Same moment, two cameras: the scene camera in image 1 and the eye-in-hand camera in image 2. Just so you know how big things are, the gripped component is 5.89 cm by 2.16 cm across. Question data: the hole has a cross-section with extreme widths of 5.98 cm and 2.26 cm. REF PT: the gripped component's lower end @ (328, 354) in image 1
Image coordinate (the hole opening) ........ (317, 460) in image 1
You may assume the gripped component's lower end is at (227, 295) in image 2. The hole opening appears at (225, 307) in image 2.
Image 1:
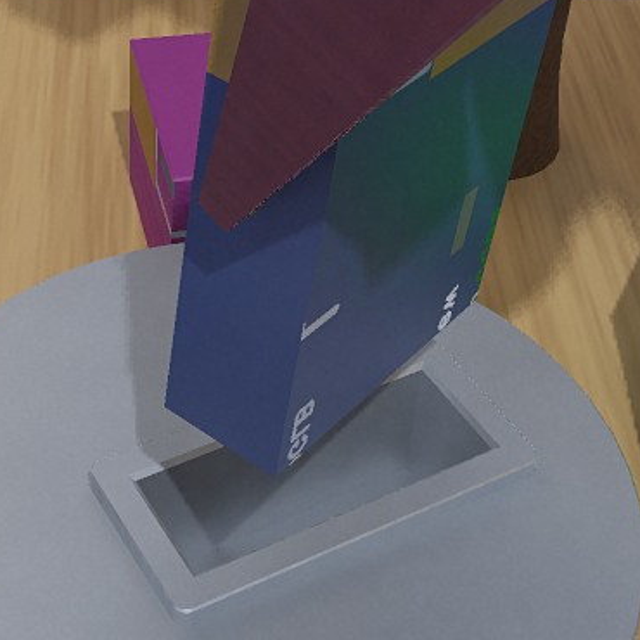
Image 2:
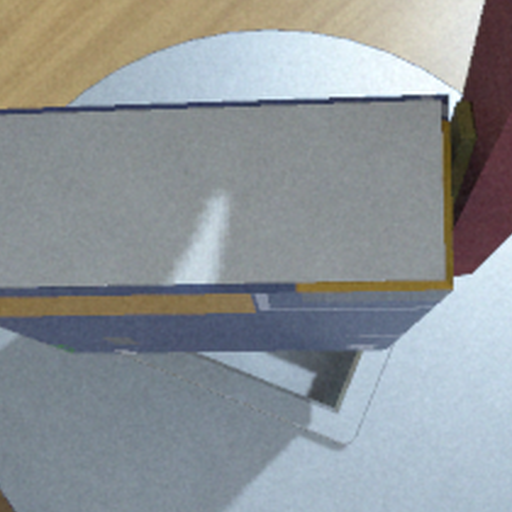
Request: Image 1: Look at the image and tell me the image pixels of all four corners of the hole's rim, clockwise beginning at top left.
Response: (135, 477), (422, 365), (492, 445), (196, 571)
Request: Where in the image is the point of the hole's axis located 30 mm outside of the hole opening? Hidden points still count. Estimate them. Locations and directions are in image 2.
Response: (227, 293)
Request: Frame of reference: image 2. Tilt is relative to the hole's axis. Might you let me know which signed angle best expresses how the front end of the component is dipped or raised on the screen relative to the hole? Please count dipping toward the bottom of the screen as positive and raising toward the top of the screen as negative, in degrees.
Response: +2°
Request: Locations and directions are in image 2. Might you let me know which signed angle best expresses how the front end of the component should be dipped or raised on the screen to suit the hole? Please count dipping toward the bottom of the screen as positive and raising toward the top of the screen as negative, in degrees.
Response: -2°
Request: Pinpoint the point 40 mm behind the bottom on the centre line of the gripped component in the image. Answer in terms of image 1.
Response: (369, 157)
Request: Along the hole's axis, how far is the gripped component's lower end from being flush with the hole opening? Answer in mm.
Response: 26.1 mm
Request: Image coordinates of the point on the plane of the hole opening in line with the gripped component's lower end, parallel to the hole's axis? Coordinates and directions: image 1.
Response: (317, 460)
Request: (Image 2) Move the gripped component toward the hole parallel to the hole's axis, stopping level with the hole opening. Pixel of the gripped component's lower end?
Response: (225, 307)
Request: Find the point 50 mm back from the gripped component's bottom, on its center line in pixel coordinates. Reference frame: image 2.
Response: (204, 247)
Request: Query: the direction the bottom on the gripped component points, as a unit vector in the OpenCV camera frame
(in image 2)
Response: [0.09, 0.07, 0.99]
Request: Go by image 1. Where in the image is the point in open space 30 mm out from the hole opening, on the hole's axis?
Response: (330, 337)
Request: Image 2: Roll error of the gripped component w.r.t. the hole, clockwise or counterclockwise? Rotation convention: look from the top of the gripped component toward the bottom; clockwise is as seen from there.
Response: Counterclockwise
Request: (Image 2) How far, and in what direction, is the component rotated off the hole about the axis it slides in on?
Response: 23 degrees counterclockwise
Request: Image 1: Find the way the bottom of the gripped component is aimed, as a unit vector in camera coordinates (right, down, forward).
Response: [-0.14, 0.80, 0.59]
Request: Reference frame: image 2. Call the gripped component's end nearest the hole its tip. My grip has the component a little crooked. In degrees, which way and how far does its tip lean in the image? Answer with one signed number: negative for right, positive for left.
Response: -5°
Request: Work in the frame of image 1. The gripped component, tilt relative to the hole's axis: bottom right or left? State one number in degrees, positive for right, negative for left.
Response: -4
